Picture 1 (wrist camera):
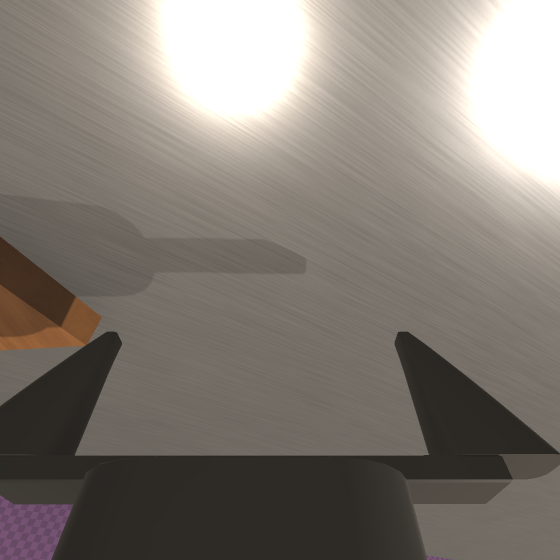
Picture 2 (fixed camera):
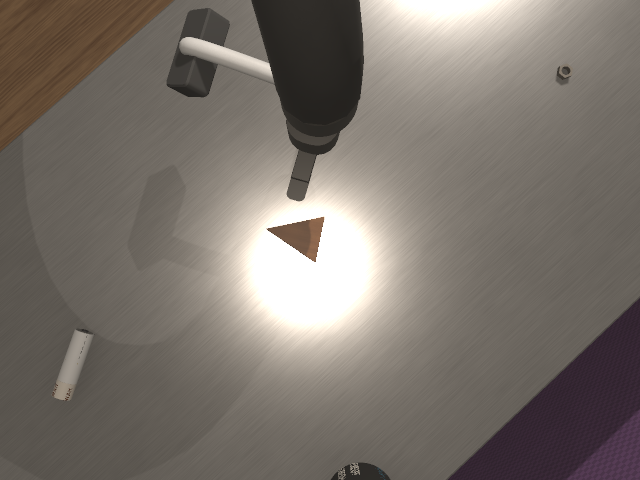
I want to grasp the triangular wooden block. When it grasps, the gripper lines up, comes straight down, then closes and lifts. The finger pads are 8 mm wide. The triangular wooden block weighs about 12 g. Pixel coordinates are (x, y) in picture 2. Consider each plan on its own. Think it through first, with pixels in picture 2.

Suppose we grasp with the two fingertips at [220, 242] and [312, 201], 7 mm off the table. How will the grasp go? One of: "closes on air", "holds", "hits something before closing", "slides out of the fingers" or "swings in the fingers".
Way in: clear.
Between the pads: nothing. They close 3 mm to the side of it.
Answer: closes on air

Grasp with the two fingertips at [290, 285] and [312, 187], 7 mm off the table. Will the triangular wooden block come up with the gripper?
Way in: clear.
The fingers overlap it by 10 mm from their tips.
Width at the pads: 31 mm
Once gripped, the pads press on it about 25° from head-on.
Weight: about 12 g
Center of mass: [302, 236], 0 mm horizontally from the middle of where it's gripped
The pads can hold that.
Answer: Yes.

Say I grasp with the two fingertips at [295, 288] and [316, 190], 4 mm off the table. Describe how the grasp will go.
Way in: clear.
The fingers overlap it by 13 mm from their tips.
Width at the pads: 35 mm
Once gripped, the pads press on it about 25° from head-on.
Weight: about 12 g
Center of mass: [302, 236], 4 mm horizontally from the middle of where it's gripped
The pads can hold that.
Answer: It's held firmly, and lifts cleanly.
